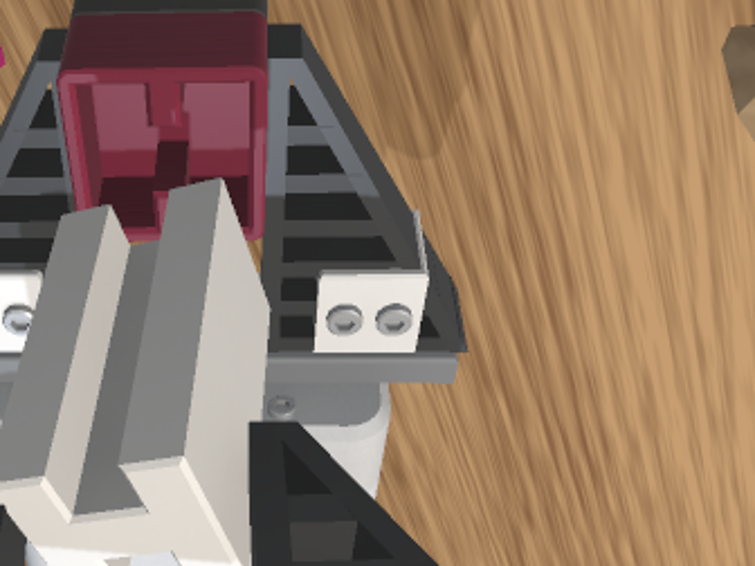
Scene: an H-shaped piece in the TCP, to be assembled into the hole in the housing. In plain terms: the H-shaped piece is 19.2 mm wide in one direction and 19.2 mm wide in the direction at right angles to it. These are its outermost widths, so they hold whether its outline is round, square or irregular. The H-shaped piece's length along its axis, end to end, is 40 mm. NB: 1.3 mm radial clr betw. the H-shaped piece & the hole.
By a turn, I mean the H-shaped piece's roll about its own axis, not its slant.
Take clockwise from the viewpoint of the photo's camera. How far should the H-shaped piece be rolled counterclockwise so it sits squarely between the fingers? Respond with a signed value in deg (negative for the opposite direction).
-17
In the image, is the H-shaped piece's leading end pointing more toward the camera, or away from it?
Away
